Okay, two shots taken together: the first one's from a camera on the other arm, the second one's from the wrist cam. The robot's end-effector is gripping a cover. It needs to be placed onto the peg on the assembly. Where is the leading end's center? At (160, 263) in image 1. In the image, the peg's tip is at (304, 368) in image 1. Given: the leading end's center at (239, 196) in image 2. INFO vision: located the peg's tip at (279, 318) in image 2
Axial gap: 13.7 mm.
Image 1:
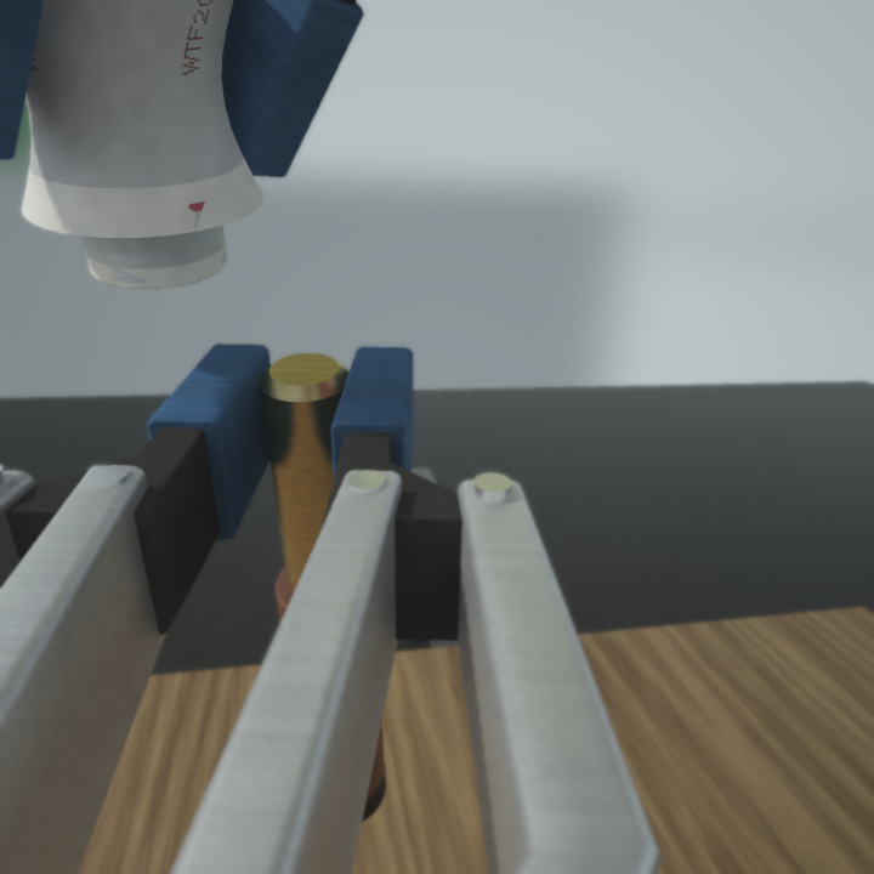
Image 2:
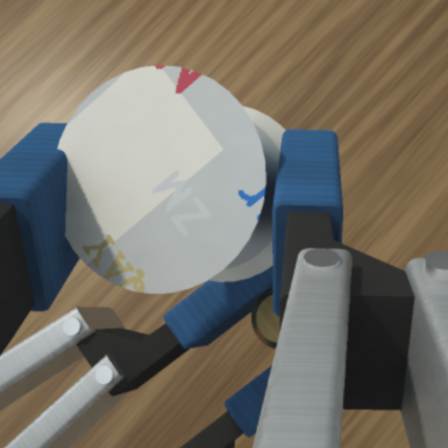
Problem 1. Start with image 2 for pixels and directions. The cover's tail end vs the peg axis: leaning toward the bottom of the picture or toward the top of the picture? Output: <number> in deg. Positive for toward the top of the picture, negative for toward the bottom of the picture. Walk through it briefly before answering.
Leading end at (239, 196)
30 mm back along its center line: (189, 186)
If it were straight, that would be at (189, 180)
The difference has a component of 5.7 px toward the bottom of the picture
At about 5.24 px/mm, that's 5.7 / 5.24 = 1.1 mm
Its tail end leans asin(1.1 / 30) = 2° that way, so its leading end points toward the top of the picture
Answer: -2

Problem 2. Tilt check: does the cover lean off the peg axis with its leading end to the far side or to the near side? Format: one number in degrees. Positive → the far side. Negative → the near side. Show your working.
If it were straight, the cover would be seen about 19° from end-on
It's seen about 19° from end-on
Its tail end leans 19 - 19 = 0°
Answer: 0

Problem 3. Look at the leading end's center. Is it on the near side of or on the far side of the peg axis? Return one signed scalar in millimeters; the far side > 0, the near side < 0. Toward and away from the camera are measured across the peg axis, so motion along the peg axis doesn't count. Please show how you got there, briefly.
Image 2: leading end at (239, 196), peg at (279, 318)
Image 1: leading end at (160, 263), peg at (304, 368)
Let g be the gap along the axis, d the offset away from image 2's camera, and s the offset downward in image 2
s ≈ -29.1 mm
In image 2 it looks 1.0 mm out along the axis: 0.27 g + 0.91 d + 0.31 s = 1.0
In image 1 it looks 20.8 mm out along the axis: 0.88 g - 0.29 d - 0.37 s = 20.8
Solving: g = 13.7 mm, d = 6.9 mm
Answer: +6.9

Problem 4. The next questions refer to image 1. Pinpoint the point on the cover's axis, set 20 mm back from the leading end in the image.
(138, 146)

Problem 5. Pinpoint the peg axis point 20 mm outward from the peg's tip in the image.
(293, 257)

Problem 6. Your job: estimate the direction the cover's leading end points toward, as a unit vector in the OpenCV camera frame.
[-0.04, 0.82, 0.57]

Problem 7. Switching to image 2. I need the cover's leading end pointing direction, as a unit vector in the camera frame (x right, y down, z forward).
[0.20, 0.02, 0.98]

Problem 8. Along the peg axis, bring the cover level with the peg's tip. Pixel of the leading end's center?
(256, 201)

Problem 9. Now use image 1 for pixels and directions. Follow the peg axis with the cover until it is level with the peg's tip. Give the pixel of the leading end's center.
(175, 333)
